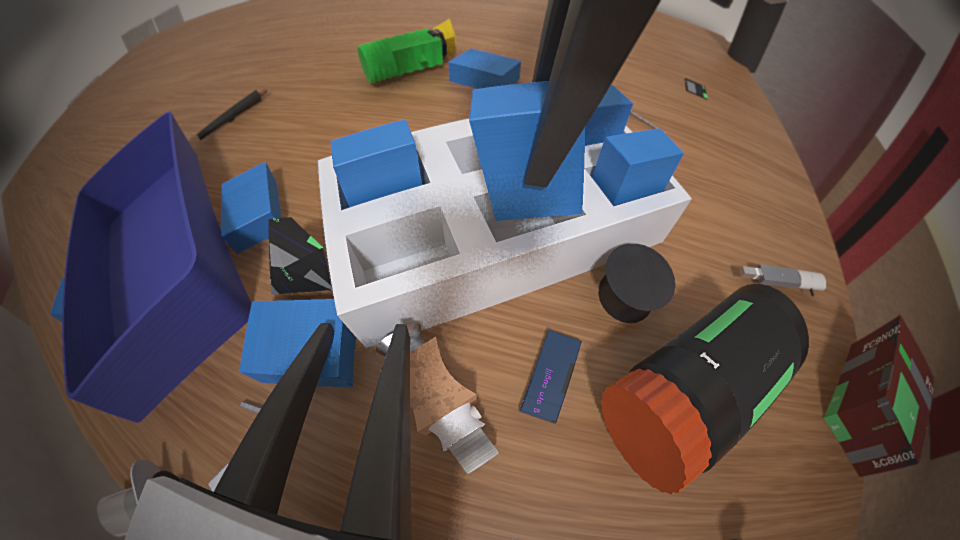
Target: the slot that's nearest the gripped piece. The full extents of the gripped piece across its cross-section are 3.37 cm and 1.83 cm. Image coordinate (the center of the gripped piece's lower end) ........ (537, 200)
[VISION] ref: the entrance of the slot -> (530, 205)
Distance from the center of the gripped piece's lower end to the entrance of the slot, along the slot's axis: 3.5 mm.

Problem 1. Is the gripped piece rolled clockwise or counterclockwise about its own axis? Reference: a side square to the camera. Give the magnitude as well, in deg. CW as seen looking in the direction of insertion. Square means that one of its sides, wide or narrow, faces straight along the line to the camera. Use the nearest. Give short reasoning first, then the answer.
Across its bottom, its midline runs from (497, 204) to (578, 197)
Square to the camera, that would run from (497, 204) to (577, 196)
So it's rolled about 1° clockwise
Final answer: Clockwise, 1°
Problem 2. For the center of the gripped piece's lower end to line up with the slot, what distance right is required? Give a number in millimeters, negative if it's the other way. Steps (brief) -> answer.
Bottom at (537, 200), slot at (530, 205)
Gap along the axis ≈ 3.5 mm
Pushed straight in, it lands at (536, 206)
Its miss has a component of 6.4 px right
Scale that way ≈ 2.44 px/mm
Offset = 6.4 / 2.44 = 2.6 mm
Final answer: -2.6
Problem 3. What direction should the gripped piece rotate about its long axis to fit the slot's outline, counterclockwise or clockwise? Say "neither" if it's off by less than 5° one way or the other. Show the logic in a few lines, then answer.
Across its bottom, its midline runs from (497, 204) to (578, 197)
Matched to the slot, that would run from (500, 216) to (572, 186)
So it's rolled about 23° clockwise
Final answer: Counterclockwise
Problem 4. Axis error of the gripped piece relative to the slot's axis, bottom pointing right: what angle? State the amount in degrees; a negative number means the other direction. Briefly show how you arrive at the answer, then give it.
Bottom at (537, 200)
30 mm back along its center line: (531, 142)
If it were straight, that would be at (548, 142)
The difference has a component of 17.4 px left
At about 2.95 px/mm, that's 17.4 / 2.95 = 5.9 mm
Its top leans asin(5.9 / 30) = 11° that way, so its bottom points right
Final answer: 11
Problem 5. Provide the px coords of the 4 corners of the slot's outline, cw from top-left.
(473, 196), (558, 174), (586, 214), (496, 242)
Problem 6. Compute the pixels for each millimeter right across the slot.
2.4
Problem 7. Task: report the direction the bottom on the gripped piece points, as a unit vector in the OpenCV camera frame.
[0.17, 0.52, 0.84]
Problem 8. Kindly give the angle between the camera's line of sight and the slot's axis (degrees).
42°
